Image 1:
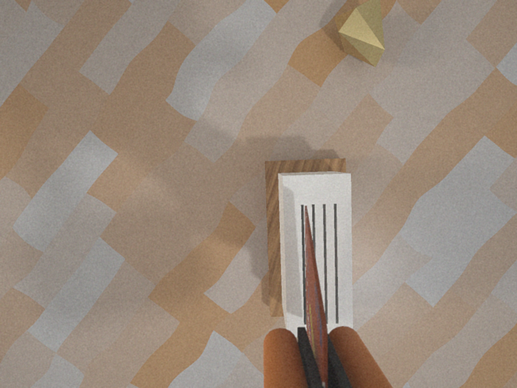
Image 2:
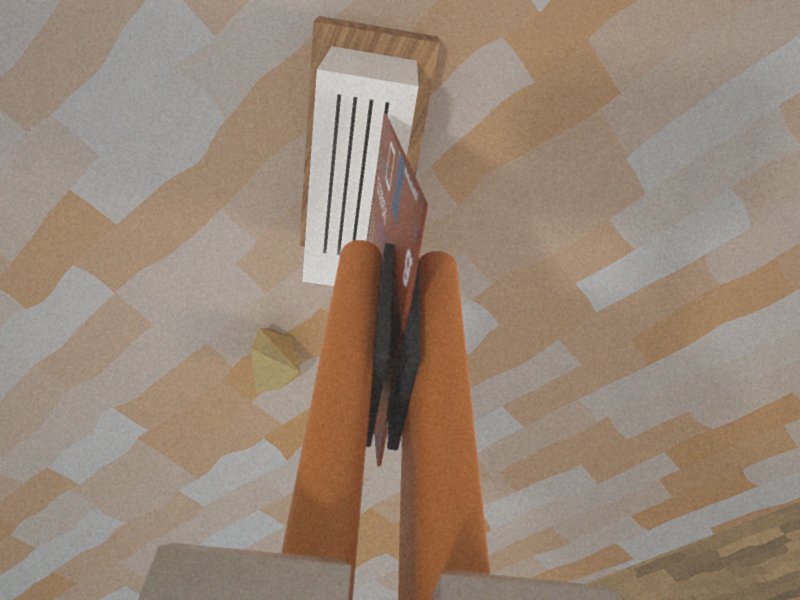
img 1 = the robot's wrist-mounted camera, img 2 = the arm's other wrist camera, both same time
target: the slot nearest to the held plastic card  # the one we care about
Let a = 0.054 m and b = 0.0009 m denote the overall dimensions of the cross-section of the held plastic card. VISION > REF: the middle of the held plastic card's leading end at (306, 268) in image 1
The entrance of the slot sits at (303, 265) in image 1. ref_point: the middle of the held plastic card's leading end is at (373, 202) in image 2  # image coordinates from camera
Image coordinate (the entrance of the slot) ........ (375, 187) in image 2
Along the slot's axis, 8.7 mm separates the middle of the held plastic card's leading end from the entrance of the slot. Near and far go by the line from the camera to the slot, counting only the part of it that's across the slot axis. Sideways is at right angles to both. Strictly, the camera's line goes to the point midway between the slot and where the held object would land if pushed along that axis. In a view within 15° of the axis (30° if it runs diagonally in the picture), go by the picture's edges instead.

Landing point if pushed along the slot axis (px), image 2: (374, 191)

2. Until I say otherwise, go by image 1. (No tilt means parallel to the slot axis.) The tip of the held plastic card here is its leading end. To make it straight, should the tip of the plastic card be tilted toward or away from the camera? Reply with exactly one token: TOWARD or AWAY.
AWAY

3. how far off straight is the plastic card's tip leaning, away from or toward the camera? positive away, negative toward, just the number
-5°

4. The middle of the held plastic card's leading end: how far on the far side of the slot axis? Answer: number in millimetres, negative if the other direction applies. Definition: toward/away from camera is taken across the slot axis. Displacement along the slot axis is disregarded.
-1.3

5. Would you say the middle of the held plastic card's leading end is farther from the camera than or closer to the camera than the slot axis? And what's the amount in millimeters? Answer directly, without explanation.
Closer, 1.3 mm

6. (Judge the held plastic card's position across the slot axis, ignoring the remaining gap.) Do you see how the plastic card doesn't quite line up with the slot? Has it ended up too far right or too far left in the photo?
It's ended up too far right.

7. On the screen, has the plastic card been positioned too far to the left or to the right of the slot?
It has been positioned too far to the right.
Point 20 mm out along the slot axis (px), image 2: (372, 213)

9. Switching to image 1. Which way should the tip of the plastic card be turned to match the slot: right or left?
Left
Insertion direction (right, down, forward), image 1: [0.00, -0.09, 1.00]
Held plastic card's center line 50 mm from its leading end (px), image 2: (384, 268)
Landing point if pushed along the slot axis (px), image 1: (304, 262)
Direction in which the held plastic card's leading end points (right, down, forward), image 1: [0.09, -0.21, 0.97]
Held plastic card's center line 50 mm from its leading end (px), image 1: (313, 341)
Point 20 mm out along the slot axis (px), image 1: (310, 280)
